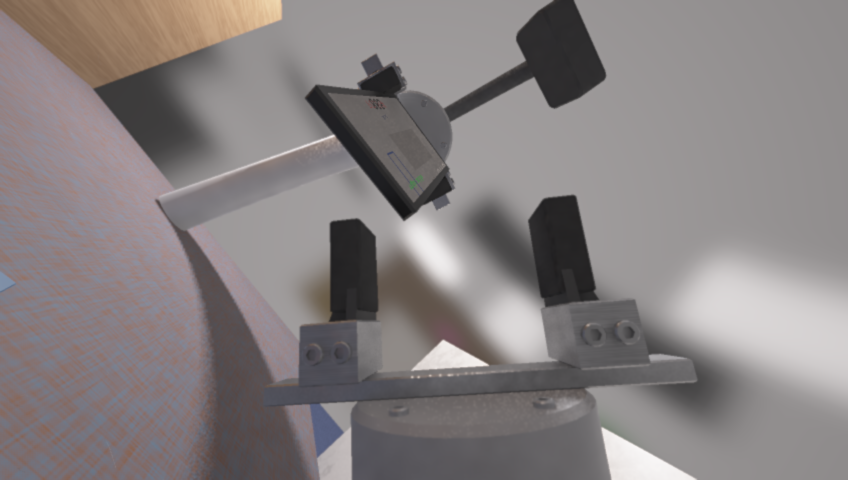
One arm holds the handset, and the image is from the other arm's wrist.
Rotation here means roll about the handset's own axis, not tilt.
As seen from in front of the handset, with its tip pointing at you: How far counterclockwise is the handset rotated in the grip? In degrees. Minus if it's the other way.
12
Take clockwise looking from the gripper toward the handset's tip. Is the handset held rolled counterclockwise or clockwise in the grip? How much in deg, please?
Clockwise, 12°
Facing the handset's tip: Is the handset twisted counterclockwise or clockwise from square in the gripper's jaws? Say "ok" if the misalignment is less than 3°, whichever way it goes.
Counterclockwise
